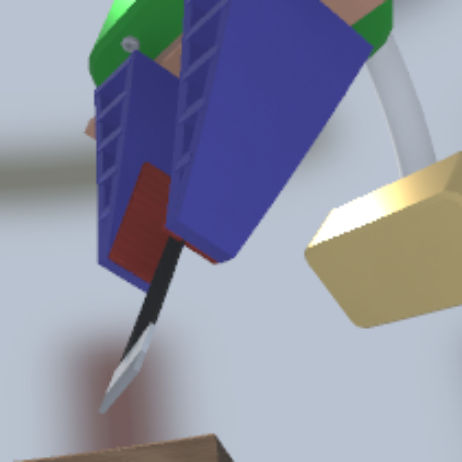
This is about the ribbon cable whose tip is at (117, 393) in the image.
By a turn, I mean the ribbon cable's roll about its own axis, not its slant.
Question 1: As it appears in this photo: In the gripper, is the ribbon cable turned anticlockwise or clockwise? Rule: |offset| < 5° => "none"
anticlockwise
